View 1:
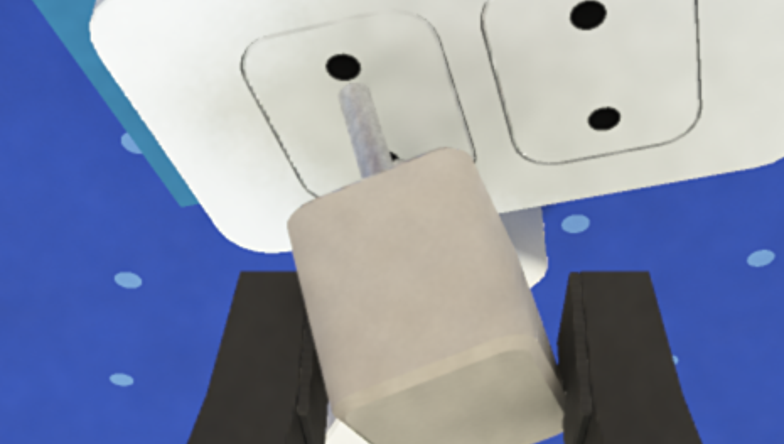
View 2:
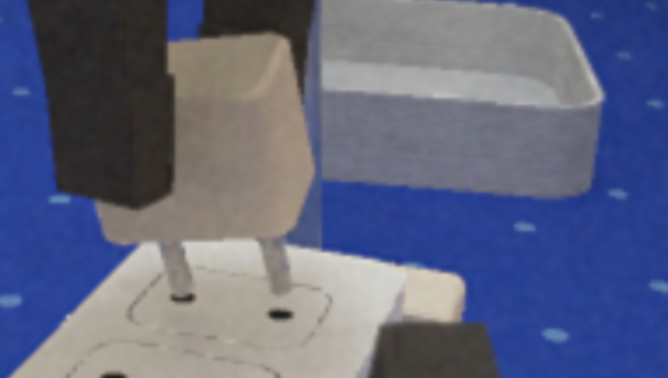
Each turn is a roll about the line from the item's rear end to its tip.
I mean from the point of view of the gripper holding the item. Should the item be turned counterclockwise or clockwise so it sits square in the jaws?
Clockwise

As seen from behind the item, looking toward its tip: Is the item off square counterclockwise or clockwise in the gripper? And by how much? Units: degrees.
Counterclockwise, 16°

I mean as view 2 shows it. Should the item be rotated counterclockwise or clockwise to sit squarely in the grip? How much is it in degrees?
Clockwise, 16°

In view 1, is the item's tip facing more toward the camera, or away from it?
Away
